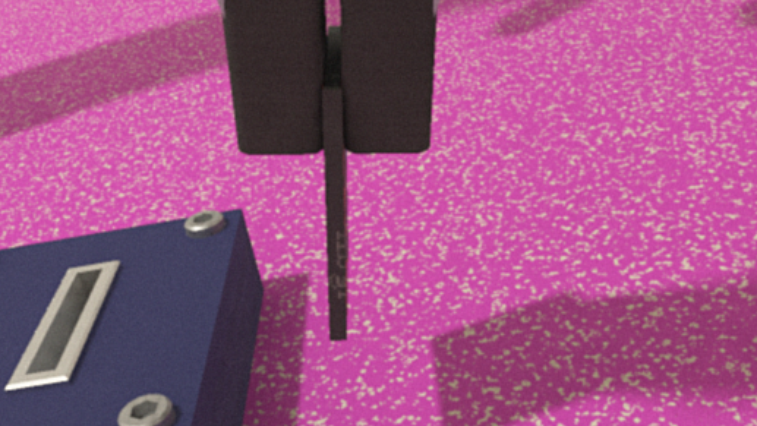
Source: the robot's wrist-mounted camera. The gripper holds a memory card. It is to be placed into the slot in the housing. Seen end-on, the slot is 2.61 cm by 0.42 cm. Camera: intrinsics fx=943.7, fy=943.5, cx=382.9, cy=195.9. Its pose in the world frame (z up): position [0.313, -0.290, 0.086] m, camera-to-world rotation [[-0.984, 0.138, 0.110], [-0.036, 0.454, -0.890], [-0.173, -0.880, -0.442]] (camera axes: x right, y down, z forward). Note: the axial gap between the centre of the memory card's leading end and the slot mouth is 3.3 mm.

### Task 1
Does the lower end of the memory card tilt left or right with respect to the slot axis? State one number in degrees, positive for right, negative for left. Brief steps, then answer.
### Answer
Lower end at (339, 289)
30 mm back along its center line: (334, 69)
If it were straight, that would be at (290, 74)
The difference has a component of 42.3 px right
At about 8.4 px/mm, that's 42.3 / 8.4 = 5.0 mm
Its top leans asin(5.0 / 30) = 10° that way, so its lower end points left
=> -10
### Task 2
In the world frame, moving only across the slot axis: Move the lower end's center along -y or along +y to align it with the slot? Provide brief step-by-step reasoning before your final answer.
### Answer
Move right ≈ -36.0 mm, along [-0.93, -0.36, 0.00]
Move farther from the camera ≈ 21.8 mm, along [0.36, -0.93, 0.00]
y: -36.0 × -0.36 + 21.8 × -0.93 = -7.3 mm
=> -y
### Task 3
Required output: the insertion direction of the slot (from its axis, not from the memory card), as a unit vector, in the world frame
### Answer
[0.00, 0.00, -1.00]
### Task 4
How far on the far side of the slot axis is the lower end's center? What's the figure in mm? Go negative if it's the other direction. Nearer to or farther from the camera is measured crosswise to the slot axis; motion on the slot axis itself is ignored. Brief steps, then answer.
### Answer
Lower end at (339, 289), slot at (67, 317)
Gap along the axis ≈ 3.3 mm
Pushed straight in, it lands at (344, 309)
Its miss has a component of 79.4 px closer to the camera
Scale that way ≈ 3.65 px/mm
Offset = 79.4 / 3.65 = 21.8 mm
=> -21.8
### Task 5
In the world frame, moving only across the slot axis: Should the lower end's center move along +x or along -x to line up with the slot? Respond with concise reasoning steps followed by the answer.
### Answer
Move right ≈ -36.0 mm, along [-0.93, -0.36, 0.00]
Move farther from the camera ≈ 21.8 mm, along [0.36, -0.93, 0.00]
x: -36.0 × -0.93 + 21.8 × 0.36 = 41.3 mm
=> +x
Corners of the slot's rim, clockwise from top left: (76, 272), (102, 268), (55, 369), (24, 374)
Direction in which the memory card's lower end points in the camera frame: [0.00, 0.90, 0.44]
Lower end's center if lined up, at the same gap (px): (59, 298)
